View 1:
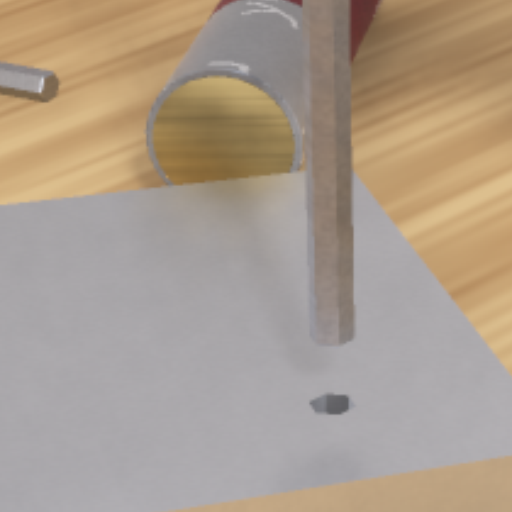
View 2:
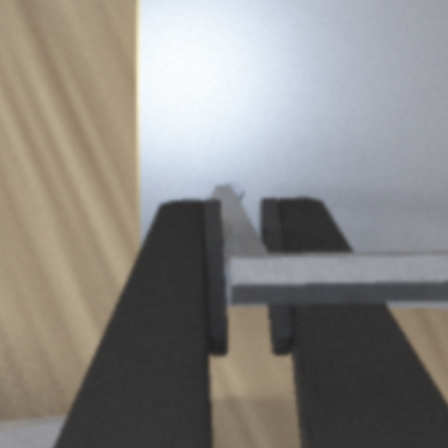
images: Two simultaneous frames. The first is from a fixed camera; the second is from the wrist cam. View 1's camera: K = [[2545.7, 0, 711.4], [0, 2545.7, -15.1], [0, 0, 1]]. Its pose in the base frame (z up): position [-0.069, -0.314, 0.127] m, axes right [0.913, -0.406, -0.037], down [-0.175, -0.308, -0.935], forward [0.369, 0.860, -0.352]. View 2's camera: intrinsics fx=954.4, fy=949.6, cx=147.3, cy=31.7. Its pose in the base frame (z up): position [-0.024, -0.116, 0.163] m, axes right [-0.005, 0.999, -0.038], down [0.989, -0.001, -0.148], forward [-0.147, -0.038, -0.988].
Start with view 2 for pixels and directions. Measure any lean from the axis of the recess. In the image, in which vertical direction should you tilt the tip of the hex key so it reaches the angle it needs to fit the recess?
Up
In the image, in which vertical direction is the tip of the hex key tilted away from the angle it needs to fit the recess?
Down
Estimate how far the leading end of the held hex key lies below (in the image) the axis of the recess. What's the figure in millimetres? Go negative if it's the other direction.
-0.5
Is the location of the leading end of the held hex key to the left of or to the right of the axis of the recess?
Left
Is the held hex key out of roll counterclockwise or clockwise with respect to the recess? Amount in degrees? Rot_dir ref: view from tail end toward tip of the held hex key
1° counterclockwise
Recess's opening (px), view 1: (332, 404)
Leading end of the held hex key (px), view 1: (332, 338)
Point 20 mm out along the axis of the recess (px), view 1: (334, 205)
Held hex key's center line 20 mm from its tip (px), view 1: (328, 135)
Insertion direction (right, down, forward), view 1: [-0.06, 0.95, 0.31]
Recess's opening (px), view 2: (231, 193)
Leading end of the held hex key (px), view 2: (223, 196)
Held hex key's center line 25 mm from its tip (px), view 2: (231, 216)
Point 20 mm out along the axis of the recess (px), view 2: (238, 211)
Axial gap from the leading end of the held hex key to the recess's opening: 7.5 mm
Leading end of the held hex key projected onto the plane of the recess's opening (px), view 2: (221, 190)
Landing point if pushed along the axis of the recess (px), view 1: (331, 412)
